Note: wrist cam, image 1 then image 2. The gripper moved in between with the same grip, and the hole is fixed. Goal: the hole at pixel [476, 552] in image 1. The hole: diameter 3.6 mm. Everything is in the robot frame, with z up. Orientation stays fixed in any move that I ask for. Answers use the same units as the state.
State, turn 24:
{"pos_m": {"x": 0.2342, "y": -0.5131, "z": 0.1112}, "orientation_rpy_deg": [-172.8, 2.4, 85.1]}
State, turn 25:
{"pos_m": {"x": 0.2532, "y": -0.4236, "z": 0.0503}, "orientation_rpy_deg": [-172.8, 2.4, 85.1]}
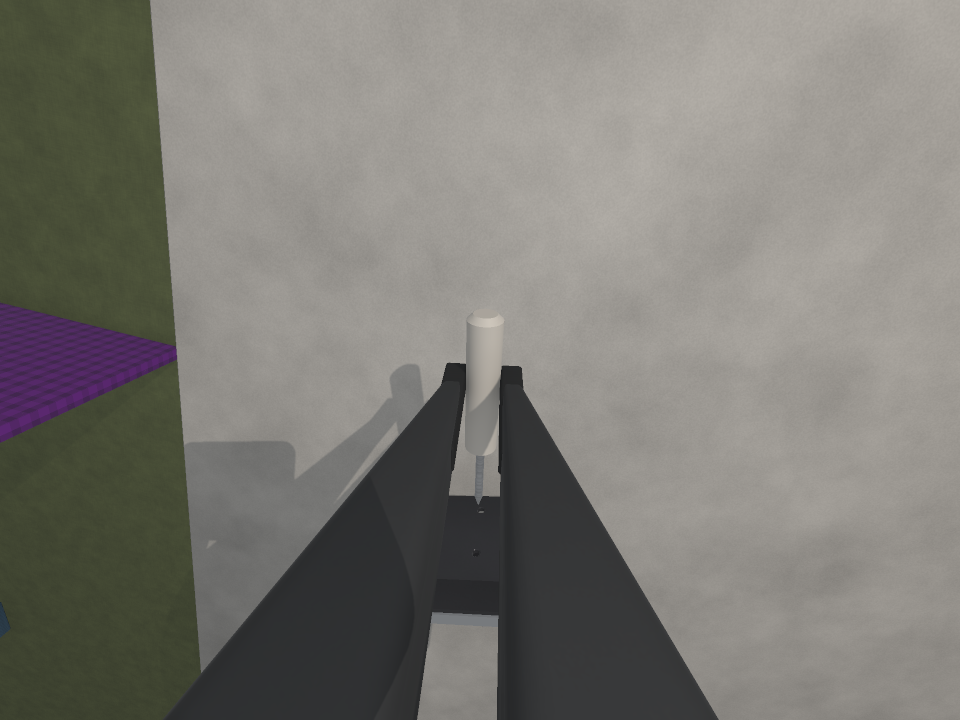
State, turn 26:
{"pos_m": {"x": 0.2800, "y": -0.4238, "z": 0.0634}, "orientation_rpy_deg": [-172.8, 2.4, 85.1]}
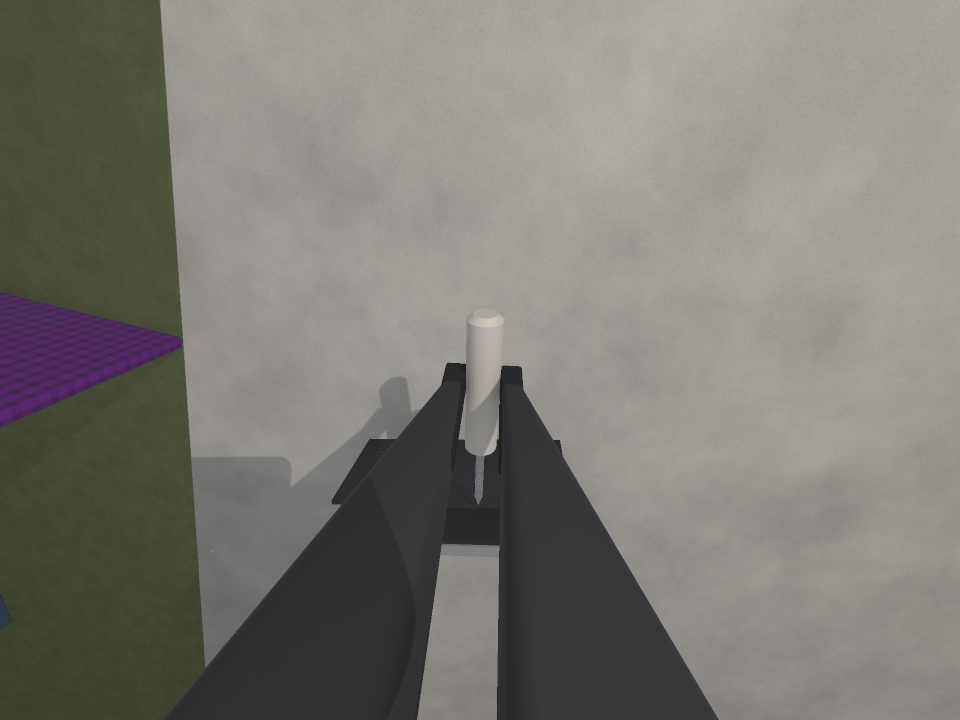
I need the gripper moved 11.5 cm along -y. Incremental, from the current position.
{"x": 0.0000, "y": -0.1150, "z": 0.0000}
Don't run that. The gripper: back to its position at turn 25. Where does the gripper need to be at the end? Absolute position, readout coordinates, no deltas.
{"x": 0.2532, "y": -0.4236, "z": 0.0503}
